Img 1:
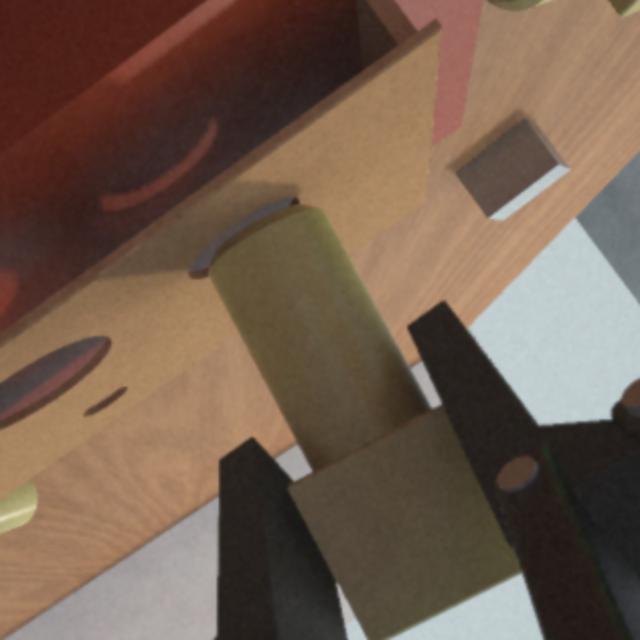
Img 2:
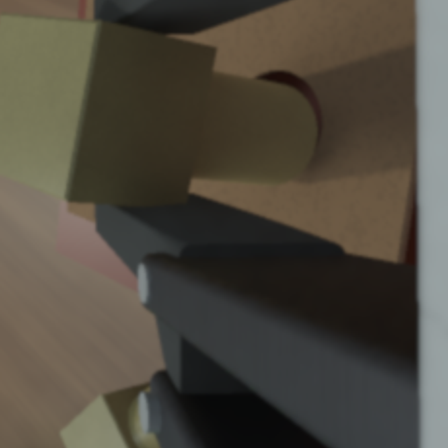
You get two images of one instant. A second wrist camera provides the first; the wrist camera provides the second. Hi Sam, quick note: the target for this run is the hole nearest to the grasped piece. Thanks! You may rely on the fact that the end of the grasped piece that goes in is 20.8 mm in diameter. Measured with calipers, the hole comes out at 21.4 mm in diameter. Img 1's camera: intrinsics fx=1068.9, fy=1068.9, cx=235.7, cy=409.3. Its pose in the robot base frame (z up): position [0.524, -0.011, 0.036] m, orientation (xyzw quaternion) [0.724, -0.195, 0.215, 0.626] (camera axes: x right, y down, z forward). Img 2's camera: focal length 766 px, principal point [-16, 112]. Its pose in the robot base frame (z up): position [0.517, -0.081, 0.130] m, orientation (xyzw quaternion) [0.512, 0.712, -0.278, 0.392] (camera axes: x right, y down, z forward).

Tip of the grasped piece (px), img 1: [260, 232]
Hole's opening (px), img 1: [244, 239]
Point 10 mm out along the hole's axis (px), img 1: [279, 290]
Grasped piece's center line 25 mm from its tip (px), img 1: [335, 372]
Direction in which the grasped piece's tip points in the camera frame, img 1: [-0.46, -0.88, 0.09]
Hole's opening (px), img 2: [275, 121]
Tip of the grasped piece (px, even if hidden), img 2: [277, 135]
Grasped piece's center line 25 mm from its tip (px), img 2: [192, 123]
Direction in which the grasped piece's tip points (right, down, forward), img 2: [0.84, 0.11, 0.54]
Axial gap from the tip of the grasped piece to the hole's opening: 1.1 mm
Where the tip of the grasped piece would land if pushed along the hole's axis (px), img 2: [280, 135]
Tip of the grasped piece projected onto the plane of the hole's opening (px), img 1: [256, 227]
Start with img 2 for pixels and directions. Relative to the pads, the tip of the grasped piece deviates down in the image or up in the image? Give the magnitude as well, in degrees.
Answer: 7° down
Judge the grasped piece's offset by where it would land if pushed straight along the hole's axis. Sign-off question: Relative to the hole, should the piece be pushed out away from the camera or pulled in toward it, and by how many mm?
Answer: Out away from the camera, 1.1 mm
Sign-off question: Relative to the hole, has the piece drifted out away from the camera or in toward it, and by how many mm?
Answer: In toward the camera, 1.1 mm
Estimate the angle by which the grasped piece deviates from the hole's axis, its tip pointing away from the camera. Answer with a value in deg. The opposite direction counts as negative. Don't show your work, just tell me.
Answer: 0
